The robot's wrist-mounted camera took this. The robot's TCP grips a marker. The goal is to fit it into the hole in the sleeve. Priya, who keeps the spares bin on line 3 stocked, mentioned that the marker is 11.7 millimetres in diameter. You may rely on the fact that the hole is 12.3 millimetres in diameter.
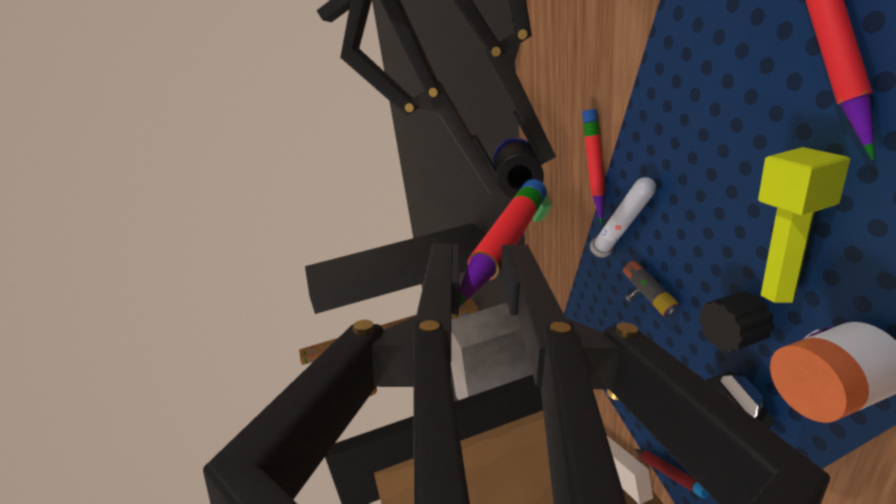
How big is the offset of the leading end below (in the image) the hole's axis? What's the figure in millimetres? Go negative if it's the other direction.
2.4

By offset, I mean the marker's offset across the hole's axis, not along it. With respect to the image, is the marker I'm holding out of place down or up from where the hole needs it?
down

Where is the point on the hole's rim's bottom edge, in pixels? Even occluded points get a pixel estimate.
(519, 189)

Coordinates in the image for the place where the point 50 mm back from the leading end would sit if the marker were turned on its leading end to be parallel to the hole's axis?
(547, 223)

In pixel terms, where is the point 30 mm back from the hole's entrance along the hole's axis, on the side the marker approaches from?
(524, 192)

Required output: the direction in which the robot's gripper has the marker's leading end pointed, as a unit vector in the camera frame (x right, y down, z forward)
[0.40, -0.48, 0.78]

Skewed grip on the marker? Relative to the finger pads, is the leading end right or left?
Right

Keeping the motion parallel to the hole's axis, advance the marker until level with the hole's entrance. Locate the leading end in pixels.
(532, 182)

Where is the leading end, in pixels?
(534, 190)

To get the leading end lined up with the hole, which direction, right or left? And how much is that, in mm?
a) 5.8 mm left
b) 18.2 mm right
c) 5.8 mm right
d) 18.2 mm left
a

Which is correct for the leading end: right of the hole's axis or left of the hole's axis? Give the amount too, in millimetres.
Right, 5.8 mm

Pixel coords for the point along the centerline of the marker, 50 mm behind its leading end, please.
(500, 240)

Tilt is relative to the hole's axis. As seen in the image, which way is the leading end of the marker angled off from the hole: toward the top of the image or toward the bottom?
top

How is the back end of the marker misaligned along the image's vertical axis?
Tilted down

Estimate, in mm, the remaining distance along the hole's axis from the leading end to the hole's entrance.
Can't tell exactly when looking along the axis: probably 2 to 28 mm. A side view would settle it.

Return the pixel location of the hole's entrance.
(520, 177)

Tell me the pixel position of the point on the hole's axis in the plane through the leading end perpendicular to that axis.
(522, 185)
